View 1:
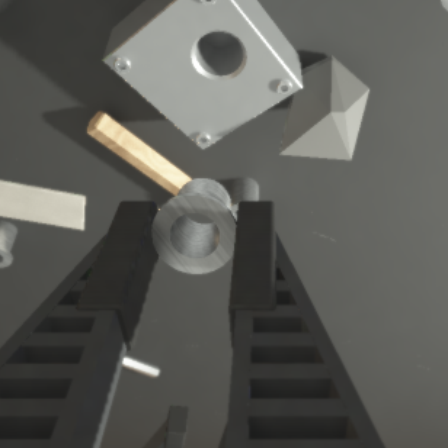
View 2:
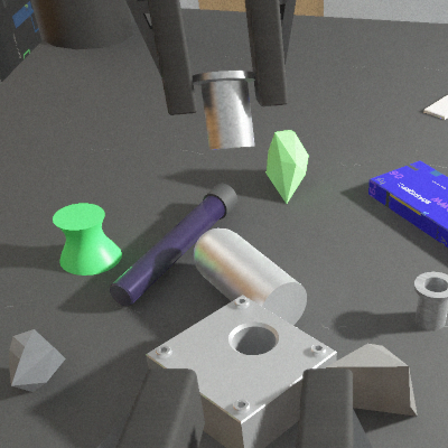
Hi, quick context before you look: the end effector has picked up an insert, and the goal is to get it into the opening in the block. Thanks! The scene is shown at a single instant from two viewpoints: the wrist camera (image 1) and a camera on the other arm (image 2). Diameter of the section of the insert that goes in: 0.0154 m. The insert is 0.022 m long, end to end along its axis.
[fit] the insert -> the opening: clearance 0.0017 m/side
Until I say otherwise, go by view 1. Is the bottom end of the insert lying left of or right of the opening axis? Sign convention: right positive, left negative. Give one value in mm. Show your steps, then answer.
Leading end at (203, 204), opening at (219, 56)
Gap along the axis ≈ 81.5 mm
Pushed straight in, it lands at (215, 47)
Its miss has a component of 4.4 px left
Scale that way ≈ 2.63 px/mm
Offset = 4.4 / 2.63 = 1.7 mm
Final answer: -1.7
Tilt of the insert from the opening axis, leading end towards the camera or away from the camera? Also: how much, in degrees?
27° away
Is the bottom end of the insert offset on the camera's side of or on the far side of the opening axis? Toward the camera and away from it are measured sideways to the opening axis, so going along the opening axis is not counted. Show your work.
View 1: leading end at (203, 204), opening at (219, 56)
View 2: leading end at (232, 148), opening at (253, 338)
Let g be the gap along the axis, d the offset away from view 1's camera, and s the offset to the right in view 1
s ≈ -1.7 mm
In view 1 it looks 39.2 mm out along the axis: 0.52 g + 0.85 d + 0.01 s = 39.2
In view 2 it looks 64.4 mm out along the axis: 0.76 g - 0.65 d - 0.04 s = 64.4
Solving: g = 81.5 mm, d = -3.7 mm
Final answer: camera's side
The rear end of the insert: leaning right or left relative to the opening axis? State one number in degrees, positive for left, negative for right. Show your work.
Leading end at (203, 204)
20 mm back along its center line: (195, 232)
If it were straight, that would be at (199, 261)
The difference has a component of 5.1 px left
At about 4.04 px/mm, that's 5.1 / 4.04 = 1.3 mm
Its rear end leans asin(1.3 / 20) = 4° that way, so its leading end points right
Final answer: 4
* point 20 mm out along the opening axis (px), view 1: (217, 86)
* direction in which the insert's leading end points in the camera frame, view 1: [-0.03, -0.43, 0.90]
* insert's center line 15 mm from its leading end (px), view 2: (226, 99)
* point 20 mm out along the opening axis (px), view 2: (250, 300)
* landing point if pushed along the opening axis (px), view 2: (249, 332)
